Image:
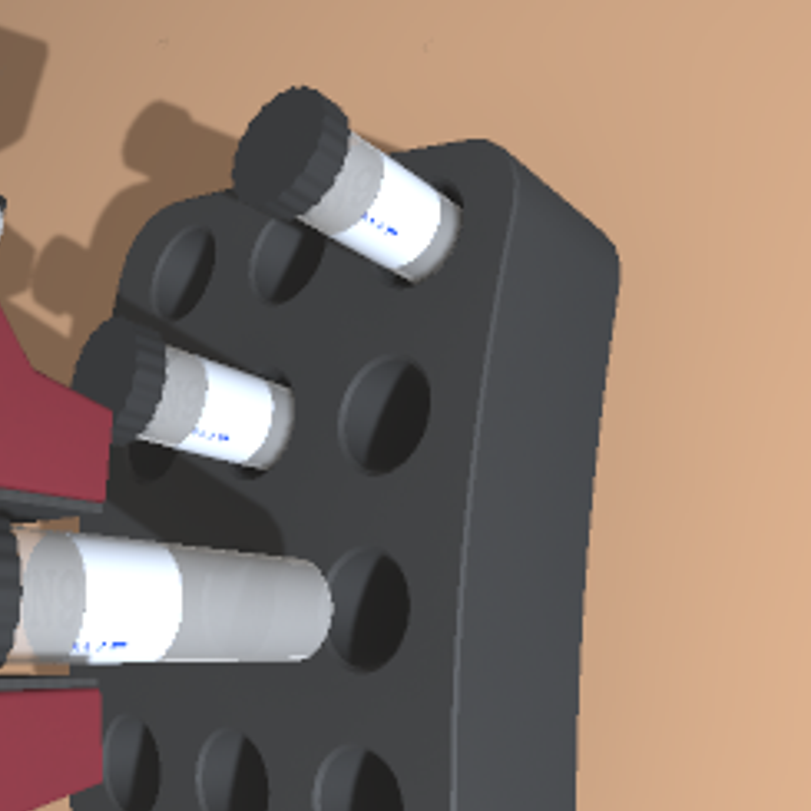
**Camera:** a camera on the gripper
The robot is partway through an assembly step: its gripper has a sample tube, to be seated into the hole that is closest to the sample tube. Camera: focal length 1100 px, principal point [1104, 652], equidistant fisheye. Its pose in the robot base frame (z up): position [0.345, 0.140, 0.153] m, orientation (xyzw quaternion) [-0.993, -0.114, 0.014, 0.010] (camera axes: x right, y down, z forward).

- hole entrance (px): [362, 609]
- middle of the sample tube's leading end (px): [300, 610]
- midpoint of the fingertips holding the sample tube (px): [48, 597]
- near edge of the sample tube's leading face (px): [331, 612]
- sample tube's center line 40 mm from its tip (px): [58, 597]
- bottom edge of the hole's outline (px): [358, 667]
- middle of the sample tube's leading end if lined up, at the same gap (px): [310, 604]
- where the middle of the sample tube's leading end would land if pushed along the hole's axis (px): [352, 614]

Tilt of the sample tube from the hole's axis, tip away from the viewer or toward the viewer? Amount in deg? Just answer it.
away, 1.5°

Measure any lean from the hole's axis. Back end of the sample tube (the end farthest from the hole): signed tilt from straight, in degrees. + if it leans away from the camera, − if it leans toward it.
-1.5°

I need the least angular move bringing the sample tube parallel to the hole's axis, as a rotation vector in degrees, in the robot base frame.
[-1, -2, 0]

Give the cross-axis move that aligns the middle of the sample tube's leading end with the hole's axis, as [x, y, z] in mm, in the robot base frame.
[1.6, 1.1, 0.0]

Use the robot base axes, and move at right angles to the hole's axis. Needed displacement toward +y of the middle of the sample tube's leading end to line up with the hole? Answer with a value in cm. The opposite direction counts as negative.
0.11

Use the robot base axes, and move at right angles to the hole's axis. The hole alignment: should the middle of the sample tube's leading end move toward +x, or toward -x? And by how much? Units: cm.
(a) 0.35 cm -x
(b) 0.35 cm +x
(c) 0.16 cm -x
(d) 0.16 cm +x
d

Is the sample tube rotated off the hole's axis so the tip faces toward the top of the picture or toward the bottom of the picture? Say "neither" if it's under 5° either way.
neither

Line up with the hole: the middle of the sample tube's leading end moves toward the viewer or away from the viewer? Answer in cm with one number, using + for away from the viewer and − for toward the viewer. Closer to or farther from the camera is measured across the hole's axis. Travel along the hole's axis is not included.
-0.18
